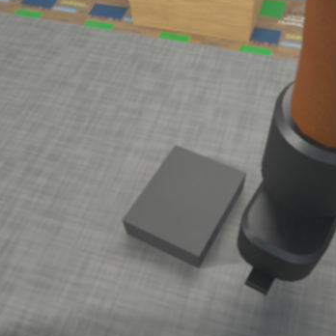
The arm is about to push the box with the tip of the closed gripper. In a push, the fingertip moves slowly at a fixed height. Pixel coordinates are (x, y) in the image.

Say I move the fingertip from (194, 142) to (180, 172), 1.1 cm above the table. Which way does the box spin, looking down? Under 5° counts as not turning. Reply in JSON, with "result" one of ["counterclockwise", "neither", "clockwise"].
{"result": "counterclockwise"}
